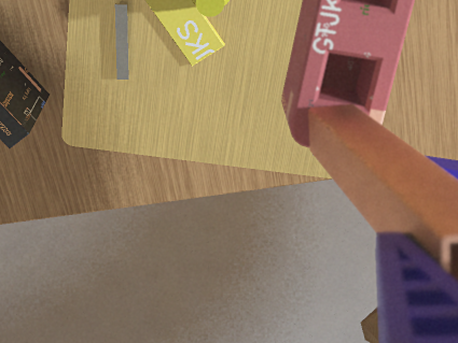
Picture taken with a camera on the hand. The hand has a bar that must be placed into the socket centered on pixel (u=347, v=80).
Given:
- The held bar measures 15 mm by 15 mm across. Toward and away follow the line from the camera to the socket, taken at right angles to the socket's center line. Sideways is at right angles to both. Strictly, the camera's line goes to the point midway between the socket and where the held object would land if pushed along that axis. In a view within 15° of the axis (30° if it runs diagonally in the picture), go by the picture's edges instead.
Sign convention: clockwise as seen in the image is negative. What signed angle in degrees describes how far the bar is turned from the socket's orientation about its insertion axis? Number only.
14
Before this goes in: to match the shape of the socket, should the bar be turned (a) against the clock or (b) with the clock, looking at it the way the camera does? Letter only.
b
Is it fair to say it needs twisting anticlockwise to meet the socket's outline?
No
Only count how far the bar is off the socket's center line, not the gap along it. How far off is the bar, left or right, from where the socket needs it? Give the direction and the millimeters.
11.3 mm left
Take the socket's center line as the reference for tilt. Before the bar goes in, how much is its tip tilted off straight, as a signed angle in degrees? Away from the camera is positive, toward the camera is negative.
+4°
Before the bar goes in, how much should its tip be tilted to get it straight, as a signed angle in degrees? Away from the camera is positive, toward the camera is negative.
-4°
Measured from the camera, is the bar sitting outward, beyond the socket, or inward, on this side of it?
Outward
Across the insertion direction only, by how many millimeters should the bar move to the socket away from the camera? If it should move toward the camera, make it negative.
-11.4 mm
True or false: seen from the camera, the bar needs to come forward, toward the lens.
True
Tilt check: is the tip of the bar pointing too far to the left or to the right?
left
